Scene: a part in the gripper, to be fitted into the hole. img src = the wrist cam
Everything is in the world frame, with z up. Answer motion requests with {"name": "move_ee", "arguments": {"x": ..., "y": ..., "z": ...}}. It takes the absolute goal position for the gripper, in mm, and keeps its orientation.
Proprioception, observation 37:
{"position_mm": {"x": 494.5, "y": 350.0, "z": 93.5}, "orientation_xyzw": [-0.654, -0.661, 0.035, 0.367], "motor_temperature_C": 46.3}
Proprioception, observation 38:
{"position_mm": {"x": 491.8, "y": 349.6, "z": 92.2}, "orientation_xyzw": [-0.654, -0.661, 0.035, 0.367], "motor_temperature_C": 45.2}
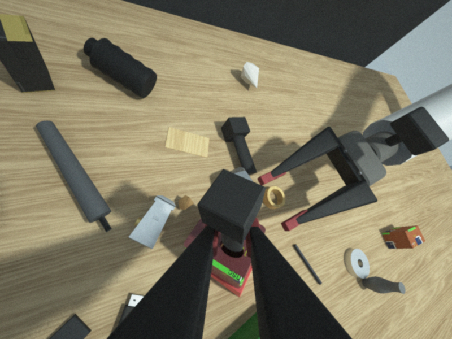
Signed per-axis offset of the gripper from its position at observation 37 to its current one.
{"x": -2.7, "y": -0.4, "z": -1.3}
